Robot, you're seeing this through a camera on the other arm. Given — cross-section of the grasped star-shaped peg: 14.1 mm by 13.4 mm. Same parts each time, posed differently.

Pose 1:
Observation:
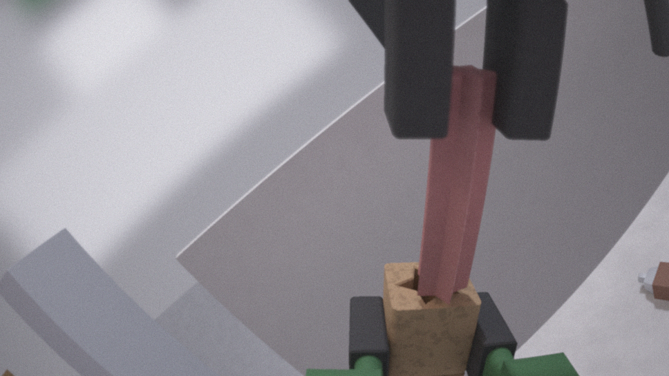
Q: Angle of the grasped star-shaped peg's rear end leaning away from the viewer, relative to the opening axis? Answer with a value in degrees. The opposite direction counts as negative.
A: -8
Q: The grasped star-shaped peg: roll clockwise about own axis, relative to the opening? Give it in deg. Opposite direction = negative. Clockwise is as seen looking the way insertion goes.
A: -26
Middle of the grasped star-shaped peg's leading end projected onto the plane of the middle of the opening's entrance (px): (439, 291)

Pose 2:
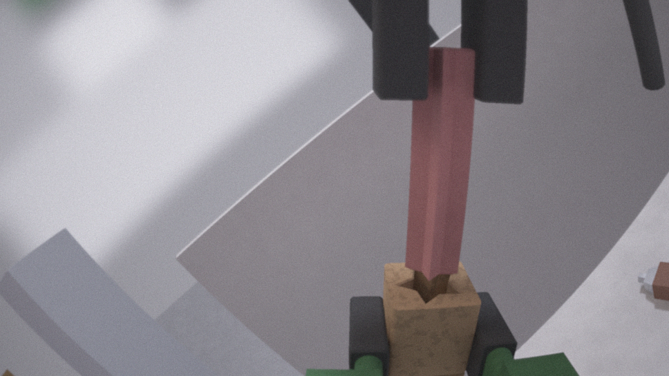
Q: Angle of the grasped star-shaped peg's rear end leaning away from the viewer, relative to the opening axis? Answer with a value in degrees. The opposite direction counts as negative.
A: 0
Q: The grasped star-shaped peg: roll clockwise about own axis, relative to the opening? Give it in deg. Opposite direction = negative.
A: 0
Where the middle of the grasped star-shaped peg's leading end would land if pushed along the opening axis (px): (430, 283)

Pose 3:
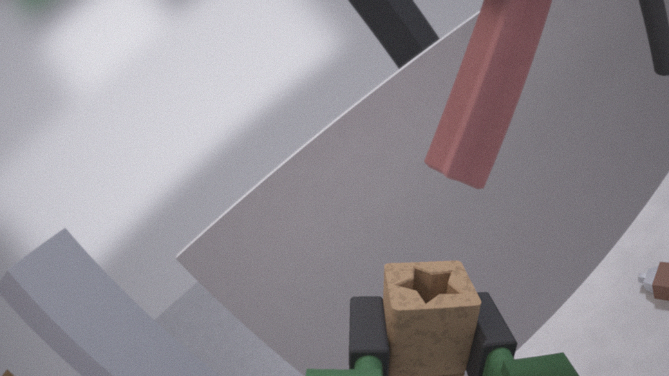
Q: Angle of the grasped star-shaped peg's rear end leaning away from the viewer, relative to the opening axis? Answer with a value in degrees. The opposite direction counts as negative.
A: 11
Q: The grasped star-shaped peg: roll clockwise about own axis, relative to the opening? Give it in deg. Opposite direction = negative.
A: 16
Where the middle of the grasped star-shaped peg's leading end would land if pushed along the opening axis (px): (440, 307)

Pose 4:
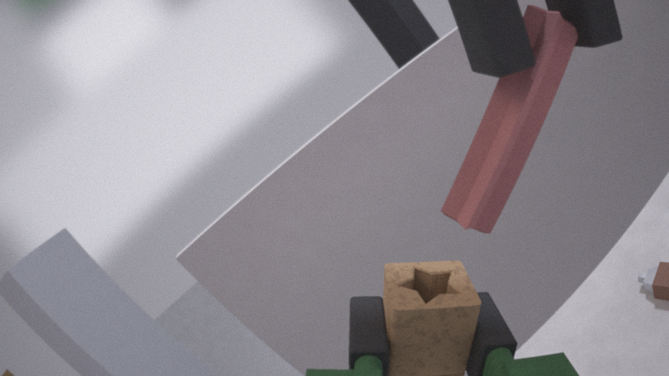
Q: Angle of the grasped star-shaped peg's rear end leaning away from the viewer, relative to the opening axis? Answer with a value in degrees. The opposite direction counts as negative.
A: 7
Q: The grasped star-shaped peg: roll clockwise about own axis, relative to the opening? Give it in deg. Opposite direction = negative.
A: 0
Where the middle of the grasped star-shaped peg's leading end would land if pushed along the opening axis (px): (456, 282)

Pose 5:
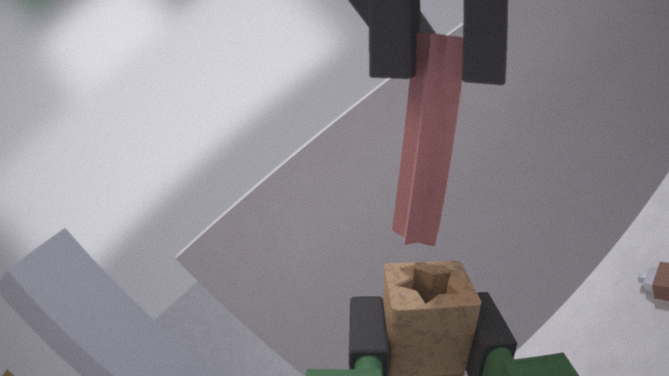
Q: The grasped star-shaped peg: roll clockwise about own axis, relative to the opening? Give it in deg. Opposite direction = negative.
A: 19
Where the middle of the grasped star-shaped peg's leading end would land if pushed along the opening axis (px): (414, 261)

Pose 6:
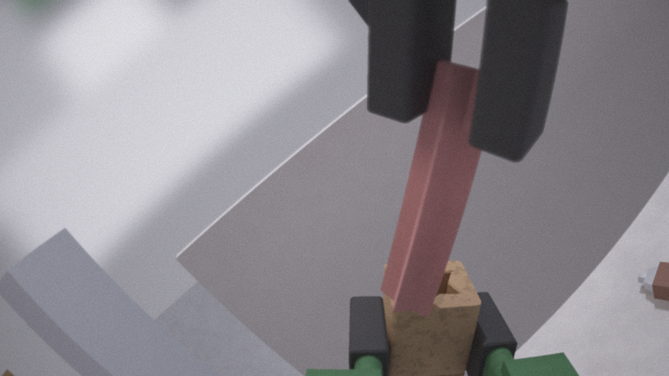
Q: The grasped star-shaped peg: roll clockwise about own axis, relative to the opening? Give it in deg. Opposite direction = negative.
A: 21
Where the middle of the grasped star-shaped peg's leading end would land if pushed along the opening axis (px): (407, 308)

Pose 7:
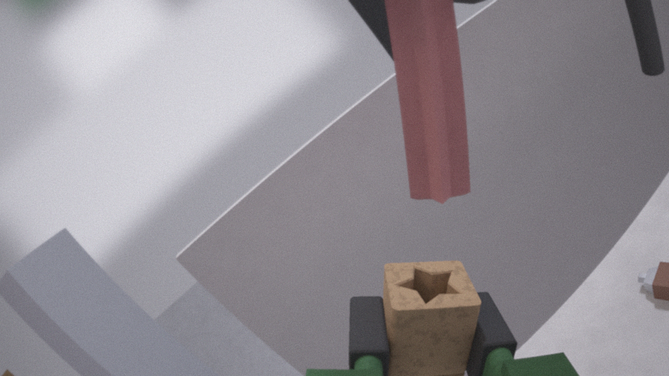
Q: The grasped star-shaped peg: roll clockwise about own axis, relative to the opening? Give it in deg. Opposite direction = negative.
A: -10
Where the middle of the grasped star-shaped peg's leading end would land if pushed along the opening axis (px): (430, 290)

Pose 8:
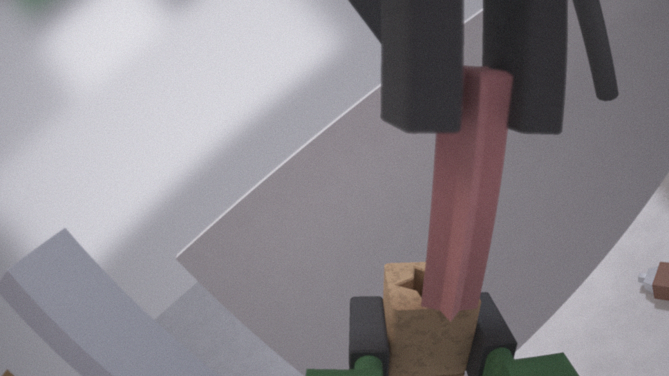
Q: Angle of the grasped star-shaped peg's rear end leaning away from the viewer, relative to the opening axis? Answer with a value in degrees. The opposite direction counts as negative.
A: -4
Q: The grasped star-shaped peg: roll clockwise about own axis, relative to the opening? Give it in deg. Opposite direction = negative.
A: -8
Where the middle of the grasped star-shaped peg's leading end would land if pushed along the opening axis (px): (447, 307)
